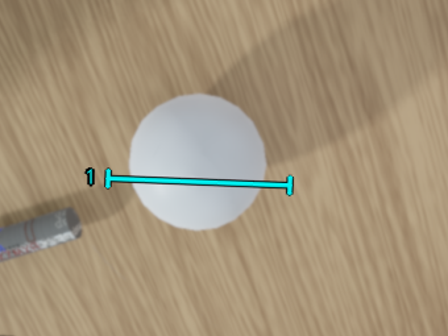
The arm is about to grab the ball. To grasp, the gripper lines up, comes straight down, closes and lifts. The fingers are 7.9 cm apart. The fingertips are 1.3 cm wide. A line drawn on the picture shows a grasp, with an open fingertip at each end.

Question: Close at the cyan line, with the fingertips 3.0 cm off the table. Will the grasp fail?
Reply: No
